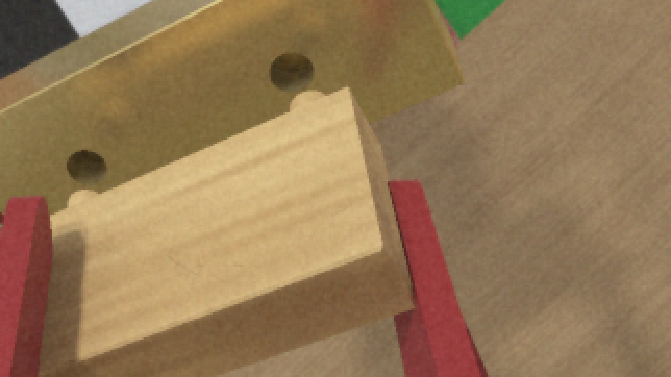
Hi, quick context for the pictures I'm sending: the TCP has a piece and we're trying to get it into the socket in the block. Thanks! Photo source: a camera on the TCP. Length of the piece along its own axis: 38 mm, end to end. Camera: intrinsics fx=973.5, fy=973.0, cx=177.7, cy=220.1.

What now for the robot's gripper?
Swing the piece's rear end 7° left and 8° closer to the camera, pivoting on its leading end. Move the piece 2.3 mm left and 1.4 mm farther from the camera. Then push it straight in.
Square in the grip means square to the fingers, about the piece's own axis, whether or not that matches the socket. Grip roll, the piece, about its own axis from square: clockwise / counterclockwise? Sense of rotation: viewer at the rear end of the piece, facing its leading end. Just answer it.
Counterclockwise
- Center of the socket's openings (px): (184, 122)
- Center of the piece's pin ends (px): (193, 155)
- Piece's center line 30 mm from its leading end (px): (196, 301)
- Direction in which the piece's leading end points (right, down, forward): [0.00, -0.69, 0.72]
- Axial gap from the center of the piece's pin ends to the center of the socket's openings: 11.7 mm
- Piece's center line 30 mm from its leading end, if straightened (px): (173, 276)
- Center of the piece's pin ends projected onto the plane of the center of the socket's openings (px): (199, 117)
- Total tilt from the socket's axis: 10°
